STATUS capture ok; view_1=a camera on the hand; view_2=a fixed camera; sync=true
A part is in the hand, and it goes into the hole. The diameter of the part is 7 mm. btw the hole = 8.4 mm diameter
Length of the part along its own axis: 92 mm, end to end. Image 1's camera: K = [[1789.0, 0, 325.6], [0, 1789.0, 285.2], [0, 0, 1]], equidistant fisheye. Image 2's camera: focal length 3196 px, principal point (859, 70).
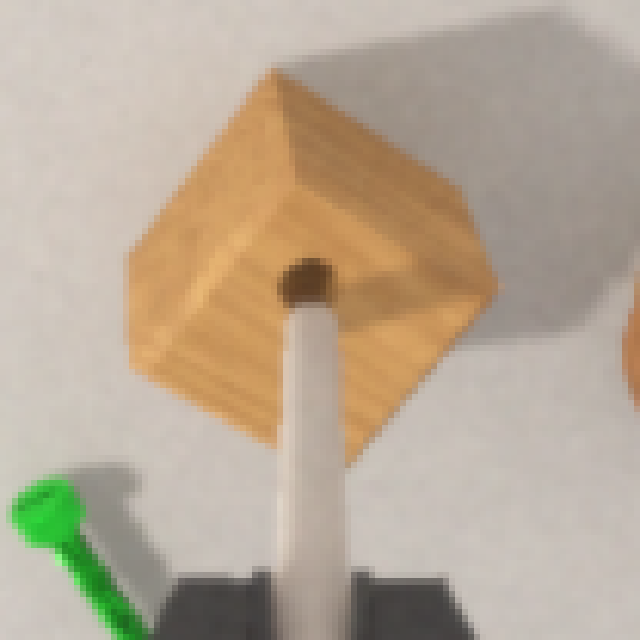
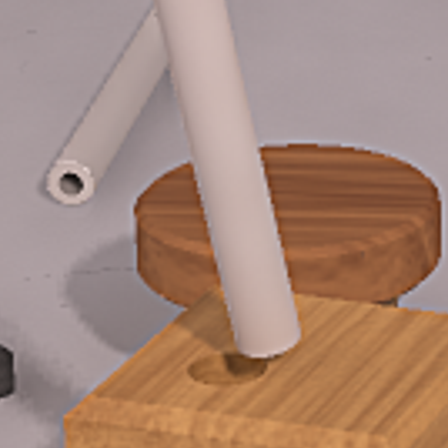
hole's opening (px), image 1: (309, 287)
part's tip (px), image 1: (312, 328)
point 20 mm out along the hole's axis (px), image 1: (326, 366)
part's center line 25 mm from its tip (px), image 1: (312, 399)
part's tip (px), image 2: (268, 339)
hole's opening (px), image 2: (227, 369)
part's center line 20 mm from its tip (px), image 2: (231, 181)
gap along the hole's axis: 3 mm
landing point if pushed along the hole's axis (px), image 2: (269, 363)
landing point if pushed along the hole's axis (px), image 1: (310, 317)
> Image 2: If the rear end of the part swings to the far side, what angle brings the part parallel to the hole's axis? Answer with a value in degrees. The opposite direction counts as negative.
8
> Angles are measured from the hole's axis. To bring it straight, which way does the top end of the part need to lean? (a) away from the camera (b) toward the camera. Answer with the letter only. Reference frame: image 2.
a
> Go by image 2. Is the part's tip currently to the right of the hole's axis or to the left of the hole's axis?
right
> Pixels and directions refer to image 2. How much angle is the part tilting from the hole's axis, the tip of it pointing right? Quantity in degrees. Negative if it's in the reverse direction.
9
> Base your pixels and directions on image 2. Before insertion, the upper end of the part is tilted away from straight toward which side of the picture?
Left
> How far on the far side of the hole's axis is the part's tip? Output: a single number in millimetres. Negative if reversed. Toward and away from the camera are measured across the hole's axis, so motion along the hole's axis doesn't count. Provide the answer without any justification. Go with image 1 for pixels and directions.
5
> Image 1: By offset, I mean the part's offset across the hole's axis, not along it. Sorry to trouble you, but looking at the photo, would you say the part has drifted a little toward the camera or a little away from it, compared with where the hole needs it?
away
